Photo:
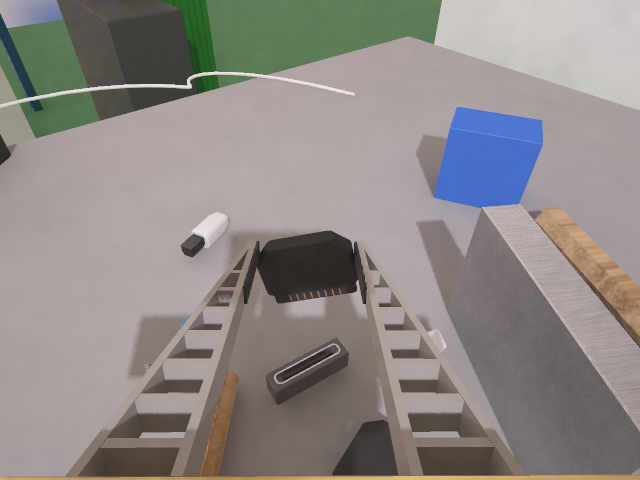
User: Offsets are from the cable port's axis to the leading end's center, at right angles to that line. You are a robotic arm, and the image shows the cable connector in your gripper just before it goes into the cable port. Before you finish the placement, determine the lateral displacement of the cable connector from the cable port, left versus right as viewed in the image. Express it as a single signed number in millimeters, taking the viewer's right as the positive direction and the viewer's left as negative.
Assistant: +4 mm

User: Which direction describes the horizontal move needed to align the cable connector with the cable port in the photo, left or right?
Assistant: Left

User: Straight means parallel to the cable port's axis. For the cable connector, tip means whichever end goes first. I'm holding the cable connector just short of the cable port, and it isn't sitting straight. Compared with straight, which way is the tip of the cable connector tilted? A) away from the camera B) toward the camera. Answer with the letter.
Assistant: B

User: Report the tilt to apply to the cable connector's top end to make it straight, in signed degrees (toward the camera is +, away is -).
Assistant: +2°

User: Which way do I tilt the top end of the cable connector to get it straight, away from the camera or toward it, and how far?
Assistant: Toward the camera, 2 degrees

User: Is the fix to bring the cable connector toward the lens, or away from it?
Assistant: Toward the lens, 2 mm.

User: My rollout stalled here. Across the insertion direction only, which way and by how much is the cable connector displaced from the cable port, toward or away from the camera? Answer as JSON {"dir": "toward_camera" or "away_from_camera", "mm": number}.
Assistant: {"dir": "away_from_camera", "mm": 2}

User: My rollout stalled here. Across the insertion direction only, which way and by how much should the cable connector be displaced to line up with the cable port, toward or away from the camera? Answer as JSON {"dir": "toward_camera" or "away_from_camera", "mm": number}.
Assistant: {"dir": "toward_camera", "mm": 2}

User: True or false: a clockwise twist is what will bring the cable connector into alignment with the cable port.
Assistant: False

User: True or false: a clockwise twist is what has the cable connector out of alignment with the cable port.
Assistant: True

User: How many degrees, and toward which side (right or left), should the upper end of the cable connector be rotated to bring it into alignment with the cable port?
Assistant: 13° to the right
